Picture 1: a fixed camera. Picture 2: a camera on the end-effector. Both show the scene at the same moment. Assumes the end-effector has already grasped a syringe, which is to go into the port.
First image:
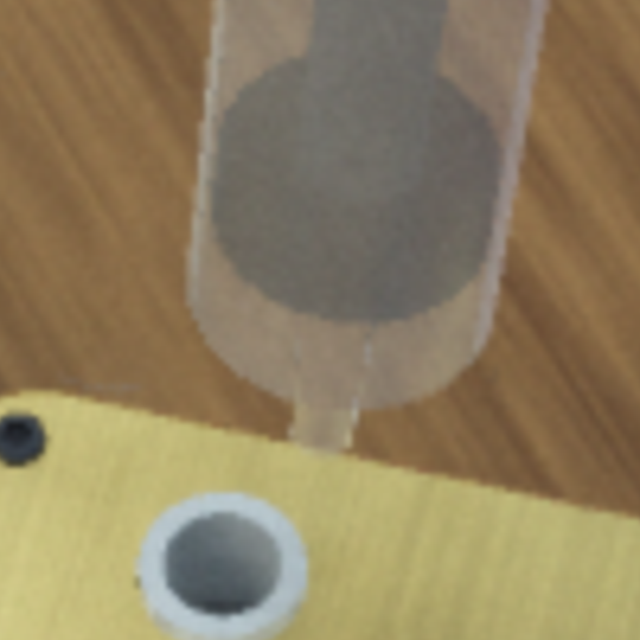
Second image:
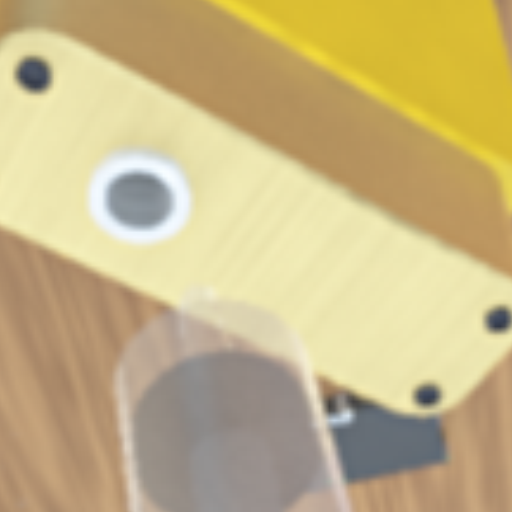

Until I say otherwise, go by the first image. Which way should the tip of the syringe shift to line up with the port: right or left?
left

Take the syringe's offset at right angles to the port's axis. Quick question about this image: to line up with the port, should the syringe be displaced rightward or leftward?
It should be displaced leftward.

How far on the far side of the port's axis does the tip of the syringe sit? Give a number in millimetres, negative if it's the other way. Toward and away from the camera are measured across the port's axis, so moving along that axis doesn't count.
0

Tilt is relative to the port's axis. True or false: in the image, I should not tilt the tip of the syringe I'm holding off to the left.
True

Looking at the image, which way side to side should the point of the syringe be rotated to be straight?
Right

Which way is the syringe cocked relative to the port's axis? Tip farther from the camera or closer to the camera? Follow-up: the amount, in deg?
closer, 6.7 deg

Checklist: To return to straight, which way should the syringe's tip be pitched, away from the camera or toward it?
The tip should be pitched 6.7° away from the camera.
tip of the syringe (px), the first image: (321, 435)
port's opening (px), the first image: (222, 564)
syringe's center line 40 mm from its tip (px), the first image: (375, 44)
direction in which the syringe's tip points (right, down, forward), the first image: [-0.08, 0.64, 0.76]
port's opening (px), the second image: (139, 201)
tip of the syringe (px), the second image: (197, 299)
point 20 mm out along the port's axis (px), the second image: (135, 306)
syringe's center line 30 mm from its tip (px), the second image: (230, 465)
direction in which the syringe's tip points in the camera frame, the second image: [-0.18, -0.70, 0.69]
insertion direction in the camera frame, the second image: [-0.07, -0.77, 0.64]
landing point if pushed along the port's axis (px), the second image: (197, 212)
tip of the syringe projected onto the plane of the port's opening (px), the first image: (319, 558)
